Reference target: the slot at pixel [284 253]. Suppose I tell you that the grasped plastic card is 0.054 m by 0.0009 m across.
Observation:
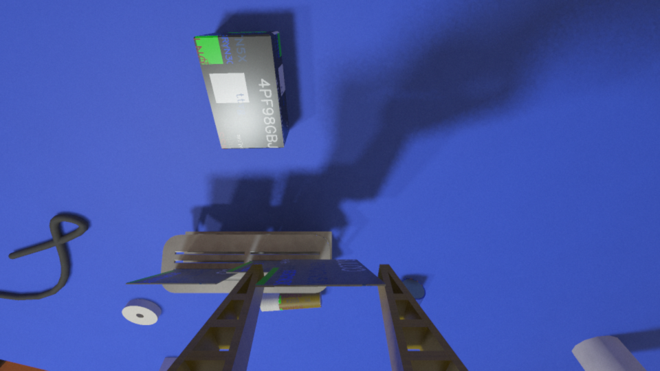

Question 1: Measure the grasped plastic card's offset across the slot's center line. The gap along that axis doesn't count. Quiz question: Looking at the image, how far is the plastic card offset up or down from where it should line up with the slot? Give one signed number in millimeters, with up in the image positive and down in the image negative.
-3.3 mm
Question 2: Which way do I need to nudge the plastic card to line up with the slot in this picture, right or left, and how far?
Left, 28.1 mm
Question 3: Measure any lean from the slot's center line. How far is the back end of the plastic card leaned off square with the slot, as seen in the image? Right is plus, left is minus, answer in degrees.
2°
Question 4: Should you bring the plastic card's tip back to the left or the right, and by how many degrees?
The right, 2°
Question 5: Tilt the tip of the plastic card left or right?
Right
